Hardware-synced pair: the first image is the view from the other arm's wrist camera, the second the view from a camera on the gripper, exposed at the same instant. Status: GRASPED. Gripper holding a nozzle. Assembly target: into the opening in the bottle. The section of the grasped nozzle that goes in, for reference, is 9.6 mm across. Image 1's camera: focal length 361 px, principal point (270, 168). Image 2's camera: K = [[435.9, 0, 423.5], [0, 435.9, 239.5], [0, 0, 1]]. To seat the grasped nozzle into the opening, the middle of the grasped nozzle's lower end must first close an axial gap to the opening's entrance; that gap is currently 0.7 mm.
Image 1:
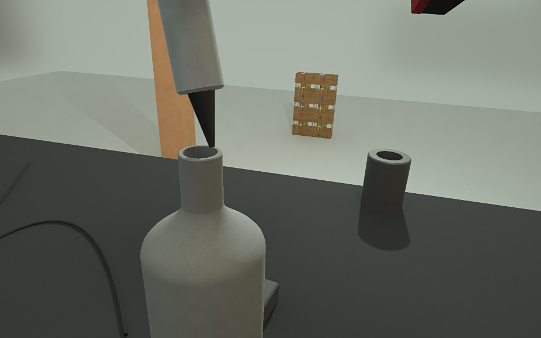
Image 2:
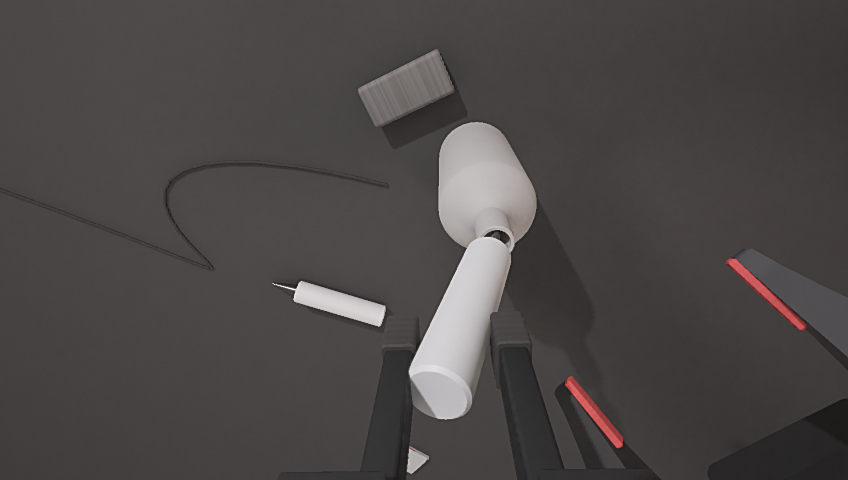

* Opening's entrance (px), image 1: (200, 151)
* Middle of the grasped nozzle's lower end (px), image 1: (212, 147)
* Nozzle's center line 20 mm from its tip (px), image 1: (200, 89)
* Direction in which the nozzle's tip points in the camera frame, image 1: [0.16, 0.97, 0.21]
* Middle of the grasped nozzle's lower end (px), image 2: (497, 233)
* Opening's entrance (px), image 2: (496, 243)
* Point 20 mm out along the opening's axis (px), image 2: (502, 268)
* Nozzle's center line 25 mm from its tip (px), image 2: (485, 263)
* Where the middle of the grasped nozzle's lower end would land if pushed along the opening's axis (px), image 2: (496, 232)
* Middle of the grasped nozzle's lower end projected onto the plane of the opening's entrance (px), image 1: (212, 149)
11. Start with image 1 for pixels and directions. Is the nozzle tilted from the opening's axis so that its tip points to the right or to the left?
Right
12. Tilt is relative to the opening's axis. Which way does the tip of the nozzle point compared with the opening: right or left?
Right
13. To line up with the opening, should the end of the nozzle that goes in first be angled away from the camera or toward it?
away
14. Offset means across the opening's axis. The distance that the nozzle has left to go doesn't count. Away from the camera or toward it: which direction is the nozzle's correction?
Toward the camera.
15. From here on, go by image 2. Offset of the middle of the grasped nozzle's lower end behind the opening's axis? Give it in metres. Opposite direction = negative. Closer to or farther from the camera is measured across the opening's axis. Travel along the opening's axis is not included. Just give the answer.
-0.0046
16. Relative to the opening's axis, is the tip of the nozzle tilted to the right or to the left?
Right
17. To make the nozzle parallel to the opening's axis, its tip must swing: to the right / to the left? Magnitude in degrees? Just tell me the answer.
15 deg left
